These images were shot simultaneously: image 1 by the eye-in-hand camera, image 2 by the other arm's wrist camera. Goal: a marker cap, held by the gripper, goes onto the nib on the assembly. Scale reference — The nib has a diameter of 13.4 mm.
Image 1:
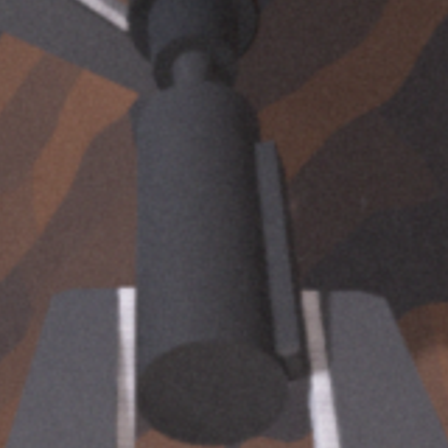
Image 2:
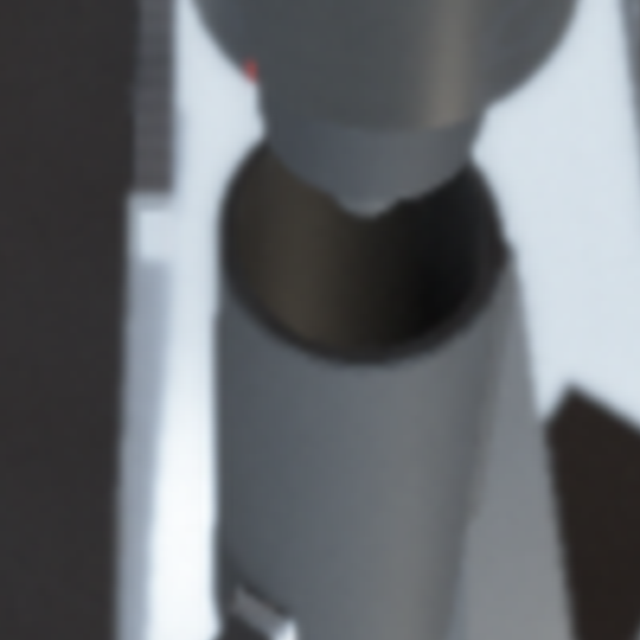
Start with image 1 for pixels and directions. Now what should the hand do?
It's lined up and straight, so push it straight on.
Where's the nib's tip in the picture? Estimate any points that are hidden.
[197, 106]
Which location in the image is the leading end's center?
[198, 130]
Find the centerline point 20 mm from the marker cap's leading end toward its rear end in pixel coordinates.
[203, 229]
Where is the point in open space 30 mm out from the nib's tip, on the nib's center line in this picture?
[205, 254]
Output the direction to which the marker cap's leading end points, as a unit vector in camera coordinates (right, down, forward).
[0.00, -0.59, 0.81]
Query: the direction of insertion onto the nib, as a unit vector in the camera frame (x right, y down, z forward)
[0.00, -0.59, 0.81]
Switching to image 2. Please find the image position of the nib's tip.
[364, 180]
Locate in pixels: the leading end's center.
[360, 230]
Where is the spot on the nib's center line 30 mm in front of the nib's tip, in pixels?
[344, 434]
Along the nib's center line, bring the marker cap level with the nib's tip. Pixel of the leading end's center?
[364, 180]
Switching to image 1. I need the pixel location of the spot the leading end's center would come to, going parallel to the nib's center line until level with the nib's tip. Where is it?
[197, 106]
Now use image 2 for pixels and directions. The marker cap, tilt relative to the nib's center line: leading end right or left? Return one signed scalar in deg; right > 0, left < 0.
0
